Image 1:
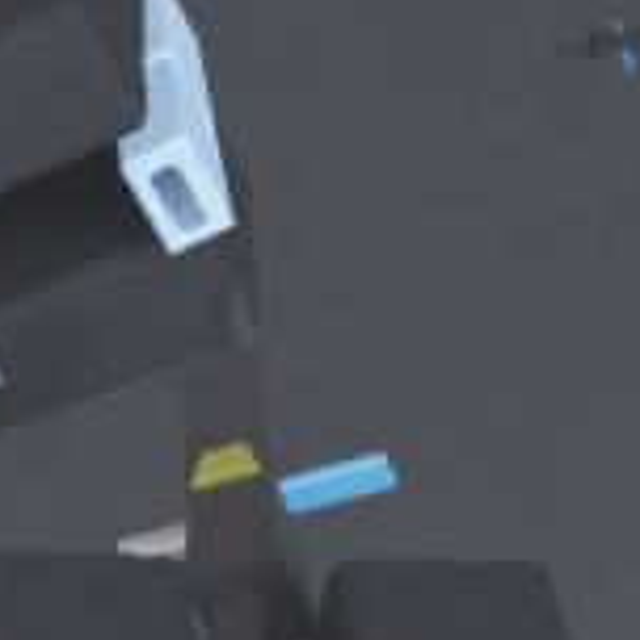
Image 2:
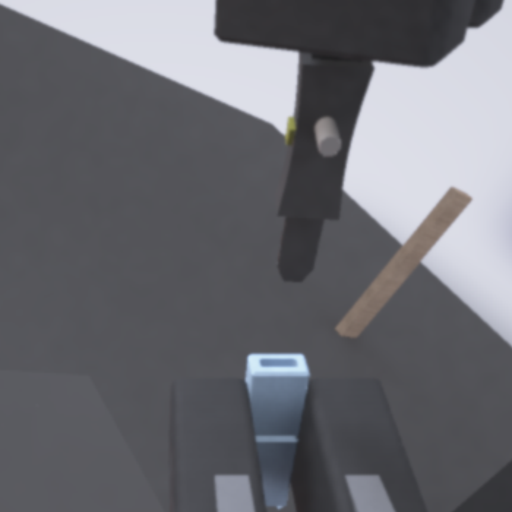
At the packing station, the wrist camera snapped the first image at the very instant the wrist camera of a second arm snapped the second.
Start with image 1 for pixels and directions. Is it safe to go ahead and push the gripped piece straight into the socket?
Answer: Not yet. Tilt the gripped piece's rear end 4° to the right and 3° toward the viewer, pivoting on its tip. Turn it 5° anticlockwise, as seen from its rear end. Move the gripped piece 2.1 mm to the left. Then slide it straight in.
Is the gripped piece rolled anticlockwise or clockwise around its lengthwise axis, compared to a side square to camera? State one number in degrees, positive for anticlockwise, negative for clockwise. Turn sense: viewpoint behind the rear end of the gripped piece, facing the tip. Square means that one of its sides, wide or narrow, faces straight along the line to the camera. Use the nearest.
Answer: +15
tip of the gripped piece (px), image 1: [231, 292]
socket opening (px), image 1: [178, 199]
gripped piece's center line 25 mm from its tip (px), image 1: [251, 598]
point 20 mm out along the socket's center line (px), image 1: [210, 388]
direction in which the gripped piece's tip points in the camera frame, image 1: [0.08, -0.73, 0.68]
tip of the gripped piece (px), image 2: [292, 280]
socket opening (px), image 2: [278, 362]
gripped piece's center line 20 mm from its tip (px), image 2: [324, 117]
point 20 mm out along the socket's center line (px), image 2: [298, 219]
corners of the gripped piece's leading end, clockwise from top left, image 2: [282, 277], [301, 279], [301, 282], [282, 281]
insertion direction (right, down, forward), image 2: [0.00, 0.78, 0.63]
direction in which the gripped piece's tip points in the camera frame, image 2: [-0.03, 0.72, 0.69]
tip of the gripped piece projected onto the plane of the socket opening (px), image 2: [281, 354]
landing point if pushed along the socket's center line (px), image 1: [212, 193]
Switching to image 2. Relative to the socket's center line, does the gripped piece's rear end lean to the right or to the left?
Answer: right
